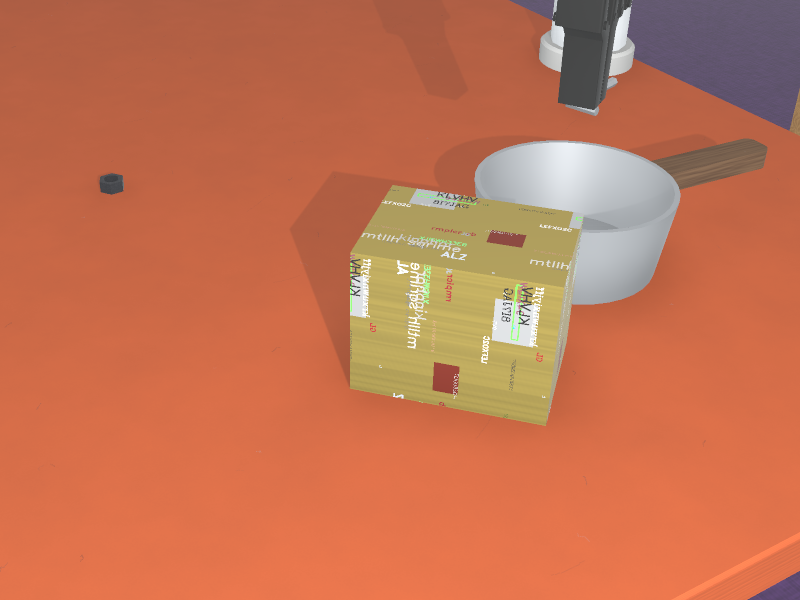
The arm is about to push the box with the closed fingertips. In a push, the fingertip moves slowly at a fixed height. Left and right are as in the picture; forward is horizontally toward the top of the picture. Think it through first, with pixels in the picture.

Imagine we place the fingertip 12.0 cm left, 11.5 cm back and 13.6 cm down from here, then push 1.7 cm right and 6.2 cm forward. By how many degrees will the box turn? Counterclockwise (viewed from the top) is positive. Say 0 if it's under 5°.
Center of mass: (466, 301)
Path: (346, 432) to (381, 361)
Looking along the push, its line passes 4.1 cm left of the center of mass.
Pushing on the left turns it clockwise.
Answer: -27
